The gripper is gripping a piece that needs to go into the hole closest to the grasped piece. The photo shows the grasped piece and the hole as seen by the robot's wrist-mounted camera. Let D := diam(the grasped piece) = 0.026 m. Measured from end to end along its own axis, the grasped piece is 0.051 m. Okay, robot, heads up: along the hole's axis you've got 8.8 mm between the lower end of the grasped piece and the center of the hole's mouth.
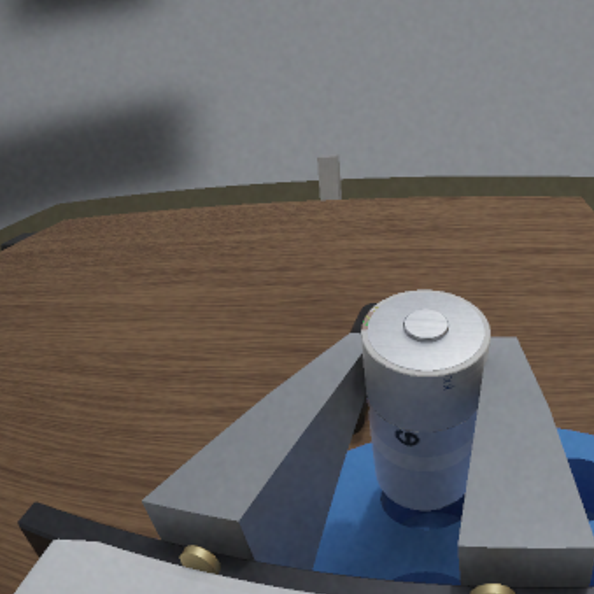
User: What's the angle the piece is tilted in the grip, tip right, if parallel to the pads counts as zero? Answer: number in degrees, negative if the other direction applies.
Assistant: -6
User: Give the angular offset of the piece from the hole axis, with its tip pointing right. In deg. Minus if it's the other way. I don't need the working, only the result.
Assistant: -3
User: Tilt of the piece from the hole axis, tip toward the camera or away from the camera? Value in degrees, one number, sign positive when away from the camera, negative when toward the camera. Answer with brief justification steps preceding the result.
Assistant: If it were straight, the piece would be seen about 49° from end-on
It's seen about 34° from end-on
Its rear end leans 49 - 34 = 15° toward the camera, so its tip points away from the camera
Final answer: 15
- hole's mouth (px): [428, 494]
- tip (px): [424, 469]
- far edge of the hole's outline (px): [425, 463]
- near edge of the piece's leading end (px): [427, 511]
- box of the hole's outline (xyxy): [380, 463, 476, 529]
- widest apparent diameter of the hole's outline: 96 px
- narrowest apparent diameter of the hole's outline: 65 px
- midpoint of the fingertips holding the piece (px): [432, 344]
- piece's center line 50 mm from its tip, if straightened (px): [410, 295]
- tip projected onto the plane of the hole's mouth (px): [426, 492]
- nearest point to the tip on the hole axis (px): [426, 470]
